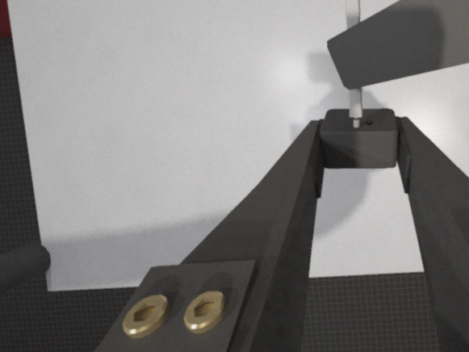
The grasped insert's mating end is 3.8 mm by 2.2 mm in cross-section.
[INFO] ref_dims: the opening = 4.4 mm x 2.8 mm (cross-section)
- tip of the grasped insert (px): (356, 126)
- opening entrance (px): (369, 122)
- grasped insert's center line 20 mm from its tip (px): (355, 72)
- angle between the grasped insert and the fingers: 69 degrees
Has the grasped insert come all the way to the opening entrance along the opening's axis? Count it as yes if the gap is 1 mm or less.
yes
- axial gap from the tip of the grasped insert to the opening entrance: 0.3 mm
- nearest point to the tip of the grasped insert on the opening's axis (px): (369, 121)
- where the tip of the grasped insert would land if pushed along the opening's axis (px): (356, 126)
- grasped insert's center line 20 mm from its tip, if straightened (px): (354, 74)
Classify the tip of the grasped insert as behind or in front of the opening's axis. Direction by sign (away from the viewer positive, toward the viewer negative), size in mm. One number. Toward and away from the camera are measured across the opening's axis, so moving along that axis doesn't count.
-3.3
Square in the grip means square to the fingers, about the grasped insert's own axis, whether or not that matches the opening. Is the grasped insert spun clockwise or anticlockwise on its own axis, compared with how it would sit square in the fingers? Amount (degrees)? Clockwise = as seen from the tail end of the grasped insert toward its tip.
Hard to tell from this view: probably between 34 degrees clockwise and 12 degrees anticlockwise. I'd look again from closer, or from another side.
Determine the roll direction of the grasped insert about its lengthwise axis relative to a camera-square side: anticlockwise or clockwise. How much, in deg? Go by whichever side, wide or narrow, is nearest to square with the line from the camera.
Hard to tell from this view: somewhere between 29 degrees clockwise and 17 degrees anticlockwise. I'd look again from closer, or from another side.
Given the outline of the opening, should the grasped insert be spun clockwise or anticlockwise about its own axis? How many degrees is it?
Hard to tell from this view: somewhere between 8 degrees clockwise and 37 degrees anticlockwise. A closer look or another angle would help.
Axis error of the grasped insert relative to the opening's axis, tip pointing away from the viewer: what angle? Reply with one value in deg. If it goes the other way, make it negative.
-7
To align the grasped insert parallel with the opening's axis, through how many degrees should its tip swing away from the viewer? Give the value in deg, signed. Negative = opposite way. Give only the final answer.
+7
